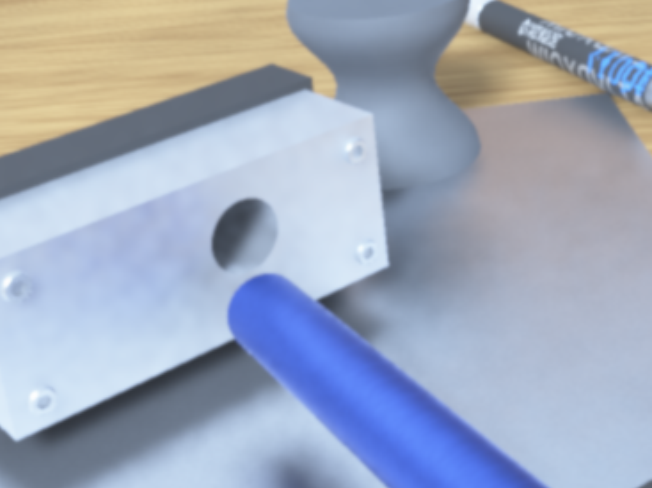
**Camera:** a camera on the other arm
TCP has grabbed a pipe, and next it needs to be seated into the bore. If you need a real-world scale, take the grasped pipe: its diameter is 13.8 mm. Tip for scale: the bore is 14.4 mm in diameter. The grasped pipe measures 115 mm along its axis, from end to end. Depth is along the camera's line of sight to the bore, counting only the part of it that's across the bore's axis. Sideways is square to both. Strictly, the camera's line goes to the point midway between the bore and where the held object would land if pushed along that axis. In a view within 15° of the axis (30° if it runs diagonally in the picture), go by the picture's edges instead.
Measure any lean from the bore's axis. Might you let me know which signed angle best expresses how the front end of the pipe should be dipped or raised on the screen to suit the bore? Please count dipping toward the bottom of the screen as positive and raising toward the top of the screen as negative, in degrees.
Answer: +5°
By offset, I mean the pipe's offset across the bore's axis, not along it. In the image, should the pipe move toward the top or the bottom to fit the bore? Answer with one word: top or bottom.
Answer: top
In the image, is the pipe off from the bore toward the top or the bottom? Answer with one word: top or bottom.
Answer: bottom
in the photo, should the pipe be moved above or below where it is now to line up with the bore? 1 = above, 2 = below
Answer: 1
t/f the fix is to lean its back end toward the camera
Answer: false
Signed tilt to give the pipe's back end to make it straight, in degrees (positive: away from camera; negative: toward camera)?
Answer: +11°
